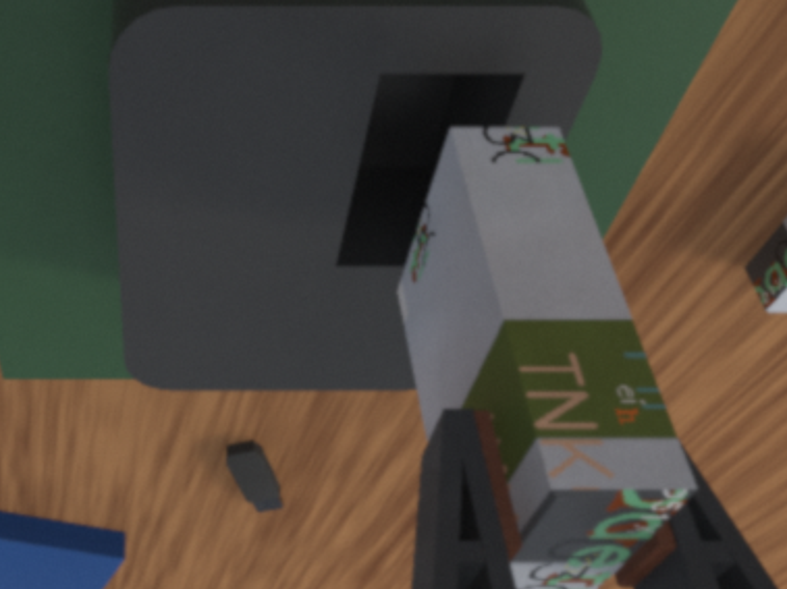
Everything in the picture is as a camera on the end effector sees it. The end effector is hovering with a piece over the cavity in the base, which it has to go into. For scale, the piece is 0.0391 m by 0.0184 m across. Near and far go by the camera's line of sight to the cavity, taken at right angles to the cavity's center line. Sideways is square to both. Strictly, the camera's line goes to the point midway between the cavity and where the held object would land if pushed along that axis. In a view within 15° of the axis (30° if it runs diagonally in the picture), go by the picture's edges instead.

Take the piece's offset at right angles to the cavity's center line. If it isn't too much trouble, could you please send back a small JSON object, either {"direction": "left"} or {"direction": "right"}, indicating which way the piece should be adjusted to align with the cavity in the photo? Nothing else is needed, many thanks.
{"direction": "left"}
